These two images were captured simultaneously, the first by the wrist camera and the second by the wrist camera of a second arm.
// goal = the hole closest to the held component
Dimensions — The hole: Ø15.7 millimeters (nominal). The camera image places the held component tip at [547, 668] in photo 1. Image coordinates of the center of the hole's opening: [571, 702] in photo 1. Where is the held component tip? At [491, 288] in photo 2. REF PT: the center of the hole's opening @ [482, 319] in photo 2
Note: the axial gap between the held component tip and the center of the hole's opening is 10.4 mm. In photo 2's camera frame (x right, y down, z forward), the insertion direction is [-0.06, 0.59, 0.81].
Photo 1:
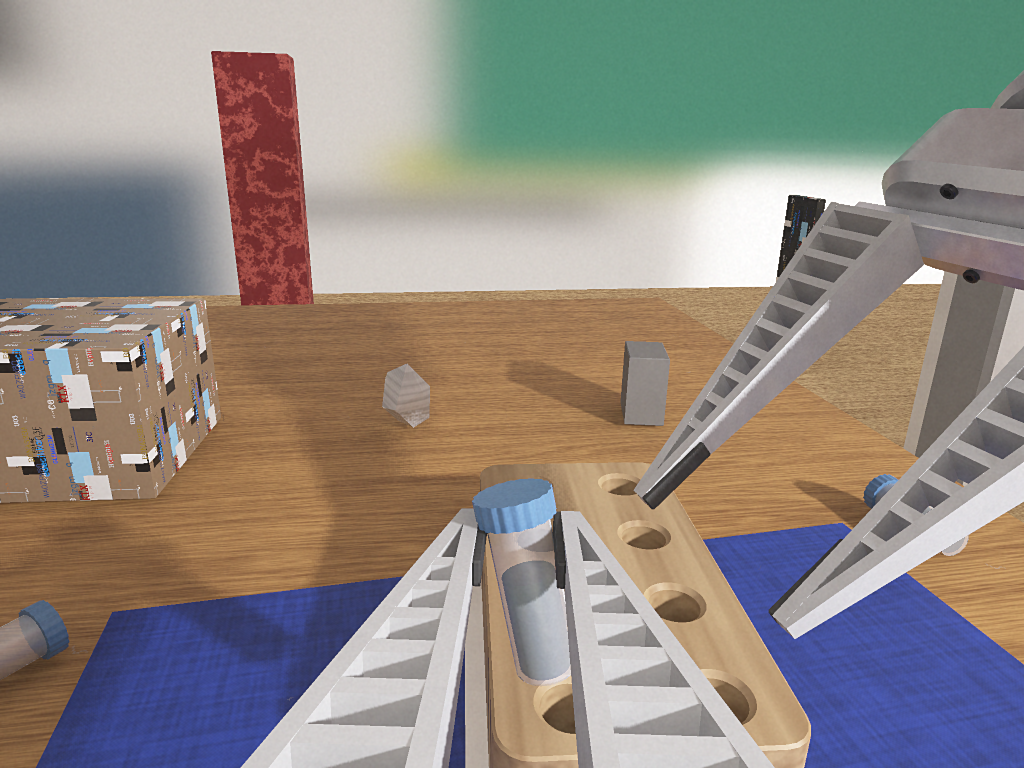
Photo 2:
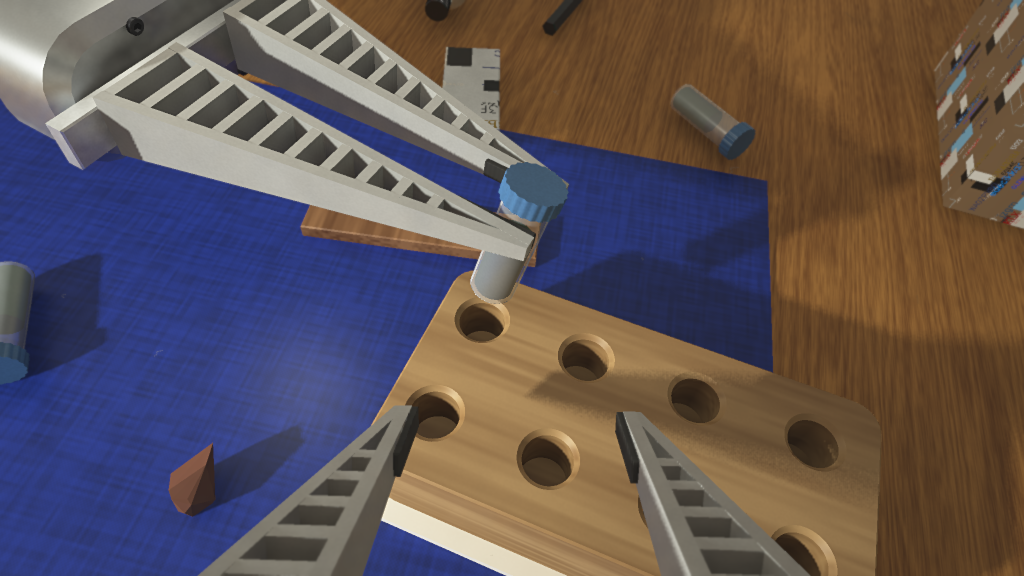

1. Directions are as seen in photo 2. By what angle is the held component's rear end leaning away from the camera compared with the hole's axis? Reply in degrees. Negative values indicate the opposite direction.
7

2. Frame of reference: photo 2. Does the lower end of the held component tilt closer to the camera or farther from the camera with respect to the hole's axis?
closer

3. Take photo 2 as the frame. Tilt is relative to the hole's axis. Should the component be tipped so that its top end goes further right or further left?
left

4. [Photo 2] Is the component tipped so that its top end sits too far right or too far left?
right

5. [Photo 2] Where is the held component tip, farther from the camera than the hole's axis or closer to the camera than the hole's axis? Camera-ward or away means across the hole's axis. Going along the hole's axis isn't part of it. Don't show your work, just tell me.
farther

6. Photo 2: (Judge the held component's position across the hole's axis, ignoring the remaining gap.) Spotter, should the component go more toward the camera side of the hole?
Yes
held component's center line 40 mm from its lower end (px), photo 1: [516, 514]
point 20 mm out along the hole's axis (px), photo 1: [575, 637]
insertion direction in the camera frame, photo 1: [-0.02, 0.94, 0.33]
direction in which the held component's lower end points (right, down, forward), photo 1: [0.19, 0.97, 0.16]
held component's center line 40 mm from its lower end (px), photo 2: [530, 198]
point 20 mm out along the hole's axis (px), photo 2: [483, 284]
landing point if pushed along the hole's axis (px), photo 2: [490, 305]
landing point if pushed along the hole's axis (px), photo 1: [546, 702]

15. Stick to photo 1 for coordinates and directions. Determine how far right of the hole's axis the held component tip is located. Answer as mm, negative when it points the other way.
-6.3
